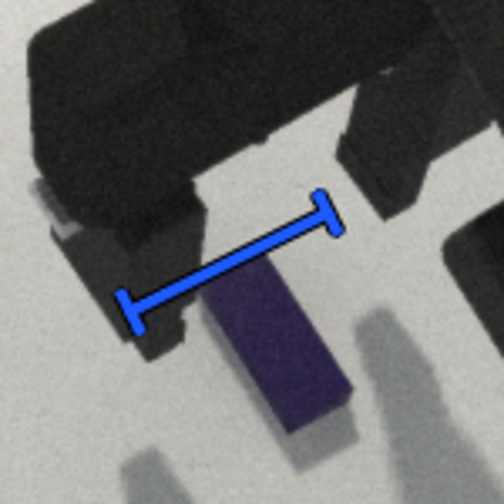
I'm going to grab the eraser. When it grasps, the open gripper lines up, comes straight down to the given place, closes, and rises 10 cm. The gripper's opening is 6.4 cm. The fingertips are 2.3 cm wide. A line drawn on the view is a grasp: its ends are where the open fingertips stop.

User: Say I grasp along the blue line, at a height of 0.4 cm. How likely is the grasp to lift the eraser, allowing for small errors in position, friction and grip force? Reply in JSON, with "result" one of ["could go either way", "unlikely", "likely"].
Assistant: {"result": "likely"}
